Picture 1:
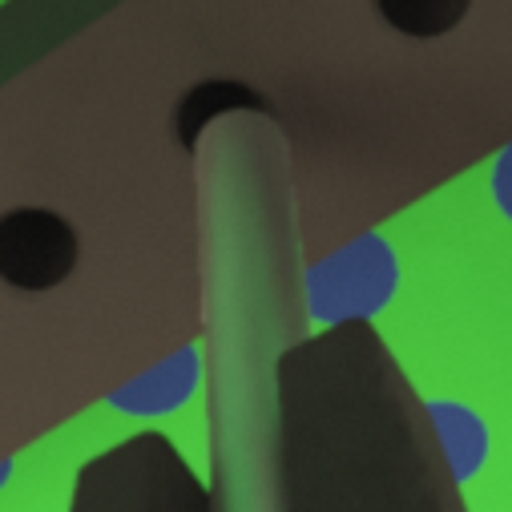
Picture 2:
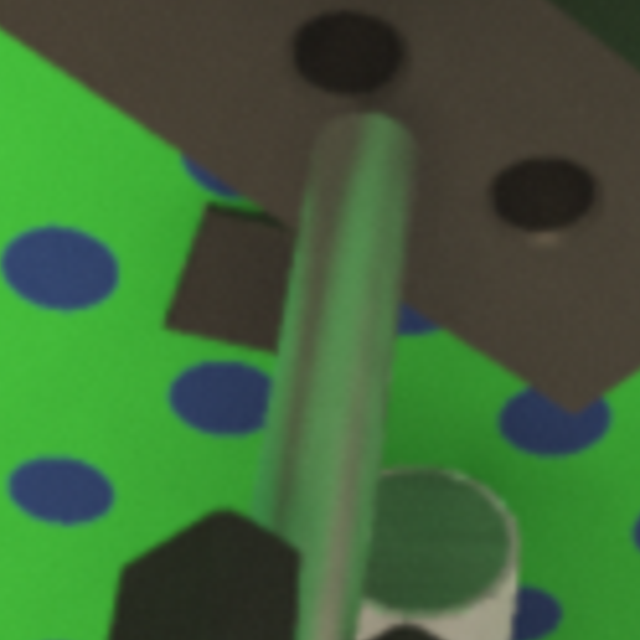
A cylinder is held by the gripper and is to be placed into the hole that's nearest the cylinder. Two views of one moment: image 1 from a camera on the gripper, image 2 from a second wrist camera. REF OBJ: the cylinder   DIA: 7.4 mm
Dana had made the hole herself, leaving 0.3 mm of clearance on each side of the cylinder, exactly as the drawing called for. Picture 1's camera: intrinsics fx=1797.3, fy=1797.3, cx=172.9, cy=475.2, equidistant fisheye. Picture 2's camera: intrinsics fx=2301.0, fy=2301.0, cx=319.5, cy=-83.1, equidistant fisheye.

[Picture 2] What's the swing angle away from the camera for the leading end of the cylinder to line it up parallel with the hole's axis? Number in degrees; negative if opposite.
2

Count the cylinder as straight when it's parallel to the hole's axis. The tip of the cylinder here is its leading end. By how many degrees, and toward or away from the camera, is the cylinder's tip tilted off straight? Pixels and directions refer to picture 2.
2 degrees, toward the camera.

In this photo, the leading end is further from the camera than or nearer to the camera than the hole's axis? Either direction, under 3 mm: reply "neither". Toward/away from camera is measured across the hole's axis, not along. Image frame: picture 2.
neither

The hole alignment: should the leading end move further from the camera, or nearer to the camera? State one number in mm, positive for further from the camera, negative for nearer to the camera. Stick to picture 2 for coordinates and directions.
-1.0

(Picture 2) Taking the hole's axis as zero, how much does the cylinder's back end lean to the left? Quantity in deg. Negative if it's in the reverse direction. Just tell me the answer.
5

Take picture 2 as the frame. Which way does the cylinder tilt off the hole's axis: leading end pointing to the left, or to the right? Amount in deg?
Right, 5°

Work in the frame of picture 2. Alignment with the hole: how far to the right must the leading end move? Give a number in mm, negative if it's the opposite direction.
-1.5

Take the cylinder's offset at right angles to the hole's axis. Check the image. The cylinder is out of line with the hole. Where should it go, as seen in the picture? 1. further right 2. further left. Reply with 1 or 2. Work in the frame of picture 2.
2

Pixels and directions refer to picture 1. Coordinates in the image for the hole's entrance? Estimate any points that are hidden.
(223, 126)

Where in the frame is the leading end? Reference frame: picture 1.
(241, 150)

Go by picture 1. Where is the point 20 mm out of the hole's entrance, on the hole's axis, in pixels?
(226, 222)

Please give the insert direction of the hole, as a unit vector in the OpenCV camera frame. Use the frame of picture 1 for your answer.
[0.01, -0.53, 0.85]

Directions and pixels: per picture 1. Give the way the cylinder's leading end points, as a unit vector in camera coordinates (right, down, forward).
[-0.01, -0.61, 0.79]

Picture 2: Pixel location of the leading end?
(367, 151)

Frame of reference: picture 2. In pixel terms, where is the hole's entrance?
(347, 60)

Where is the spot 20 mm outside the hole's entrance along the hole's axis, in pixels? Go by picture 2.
(342, 253)

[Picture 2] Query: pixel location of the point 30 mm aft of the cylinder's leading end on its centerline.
(315, 490)

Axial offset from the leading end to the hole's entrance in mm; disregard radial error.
8.7 mm

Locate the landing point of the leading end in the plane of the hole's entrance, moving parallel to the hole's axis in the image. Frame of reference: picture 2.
(367, 71)

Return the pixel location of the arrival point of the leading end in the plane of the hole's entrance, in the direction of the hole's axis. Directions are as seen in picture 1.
(239, 112)

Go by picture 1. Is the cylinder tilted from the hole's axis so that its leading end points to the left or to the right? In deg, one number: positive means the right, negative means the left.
-1
